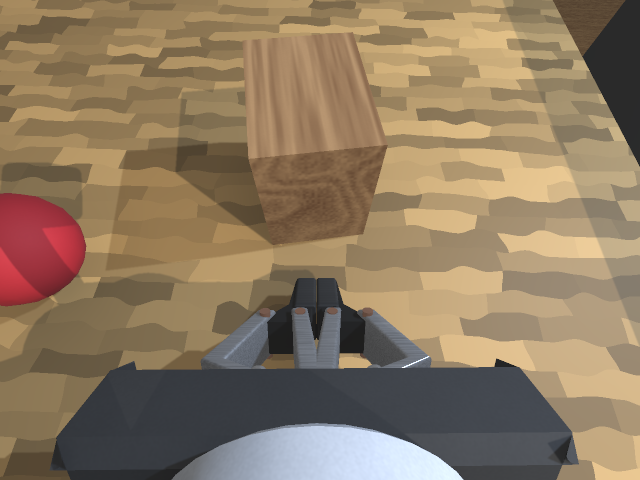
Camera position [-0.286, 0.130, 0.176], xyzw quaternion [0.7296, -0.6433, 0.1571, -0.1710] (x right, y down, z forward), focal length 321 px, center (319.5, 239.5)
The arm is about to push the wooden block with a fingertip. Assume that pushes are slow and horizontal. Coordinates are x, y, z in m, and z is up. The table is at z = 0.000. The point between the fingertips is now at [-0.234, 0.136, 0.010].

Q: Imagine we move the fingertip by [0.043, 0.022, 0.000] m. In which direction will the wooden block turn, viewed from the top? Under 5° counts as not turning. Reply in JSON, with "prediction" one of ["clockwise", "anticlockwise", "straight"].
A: {"prediction": "clockwise"}

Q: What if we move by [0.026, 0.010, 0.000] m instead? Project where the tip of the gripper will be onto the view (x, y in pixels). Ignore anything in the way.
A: [304, 248]

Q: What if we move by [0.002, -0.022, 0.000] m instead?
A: [357, 295]

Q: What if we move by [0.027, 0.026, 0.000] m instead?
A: [277, 243]
